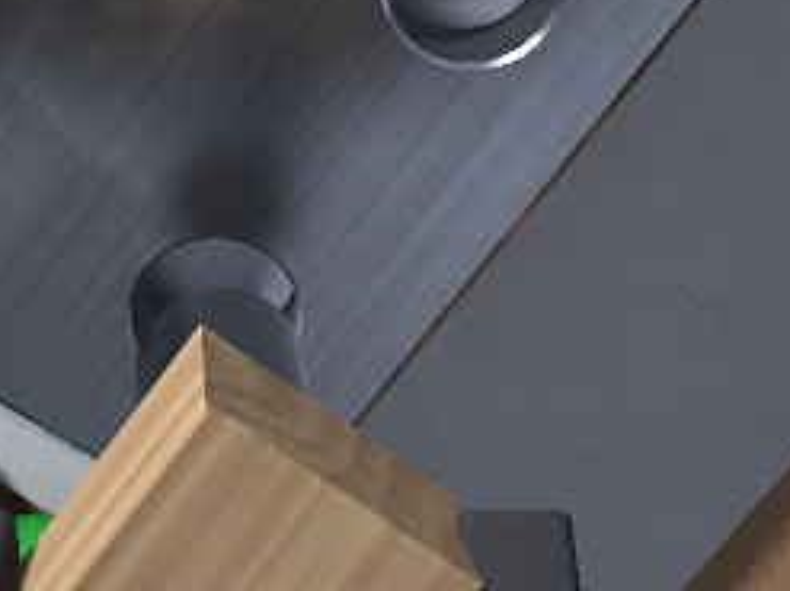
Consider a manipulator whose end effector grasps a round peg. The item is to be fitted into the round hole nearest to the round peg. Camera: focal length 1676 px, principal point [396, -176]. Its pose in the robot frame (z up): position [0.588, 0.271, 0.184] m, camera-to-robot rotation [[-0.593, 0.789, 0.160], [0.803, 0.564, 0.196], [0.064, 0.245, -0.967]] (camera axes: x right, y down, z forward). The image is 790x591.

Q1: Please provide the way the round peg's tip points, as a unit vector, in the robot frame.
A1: [0.16, 0.03, -0.99]

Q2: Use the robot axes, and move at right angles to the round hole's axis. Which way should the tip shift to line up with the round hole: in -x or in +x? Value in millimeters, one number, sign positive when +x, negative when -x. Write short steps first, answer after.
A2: Move right ≈ -0.8 mm, along [-0.52, 0.86, 0.00]
Move away from the camera ≈ 4.0 mm, along [0.86, 0.52, 0.00]
x: -0.8 × -0.52 + 4.0 × 0.86 = 3.9 mm
Answer: +3.9

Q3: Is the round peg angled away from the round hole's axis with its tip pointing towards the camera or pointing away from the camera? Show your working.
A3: If it were straight, the round peg would be seen about 32° from end-on
It's seen about 24° from end-on
Its rear end leans 32 - 24 = 8° towards the camera, so its tip points away from the camera
Answer: Away

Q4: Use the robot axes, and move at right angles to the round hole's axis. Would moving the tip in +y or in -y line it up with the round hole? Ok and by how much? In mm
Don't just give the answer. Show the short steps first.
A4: Move right ≈ -0.8 mm, along [-0.52, 0.86, 0.00]
Move away from the camera ≈ 4.0 mm, along [0.86, 0.52, 0.00]
y: -0.8 × 0.86 + 4.0 × 0.52 = 1.4 mm
Answer: 1.4 mm +y

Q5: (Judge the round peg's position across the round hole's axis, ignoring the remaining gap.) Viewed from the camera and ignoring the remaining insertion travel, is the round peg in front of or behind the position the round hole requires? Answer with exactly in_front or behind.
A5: in_front

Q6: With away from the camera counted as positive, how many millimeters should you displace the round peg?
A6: 4.0 mm

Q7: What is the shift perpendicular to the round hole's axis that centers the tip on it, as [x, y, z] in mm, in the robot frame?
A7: [3.8, 1.4, 0.0]

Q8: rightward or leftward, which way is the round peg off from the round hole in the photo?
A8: rightward

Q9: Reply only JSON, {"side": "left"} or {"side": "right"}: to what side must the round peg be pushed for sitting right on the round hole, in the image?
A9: {"side": "left"}

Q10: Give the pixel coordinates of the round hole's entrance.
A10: [214, 317]

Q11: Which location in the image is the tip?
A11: [219, 367]

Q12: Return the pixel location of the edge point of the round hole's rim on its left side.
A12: [130, 313]

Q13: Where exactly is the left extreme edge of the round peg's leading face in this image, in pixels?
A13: [135, 365]

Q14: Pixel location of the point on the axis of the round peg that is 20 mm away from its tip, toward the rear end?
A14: [227, 476]

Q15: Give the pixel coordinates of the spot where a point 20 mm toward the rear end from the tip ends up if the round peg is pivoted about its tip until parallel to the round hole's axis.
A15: [209, 512]

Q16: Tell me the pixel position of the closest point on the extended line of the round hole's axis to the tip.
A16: [207, 407]

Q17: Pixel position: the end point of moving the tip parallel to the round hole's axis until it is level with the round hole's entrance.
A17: [225, 280]
